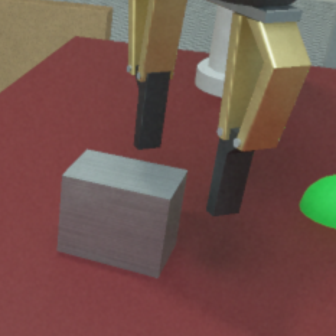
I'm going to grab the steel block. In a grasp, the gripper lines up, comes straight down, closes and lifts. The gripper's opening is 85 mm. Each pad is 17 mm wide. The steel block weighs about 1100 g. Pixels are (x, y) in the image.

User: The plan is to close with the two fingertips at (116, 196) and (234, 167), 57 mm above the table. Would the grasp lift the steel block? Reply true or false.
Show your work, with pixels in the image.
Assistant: Way in: clear.
Between the pads: nothing. They close 5 mm short of it.
Answer: false
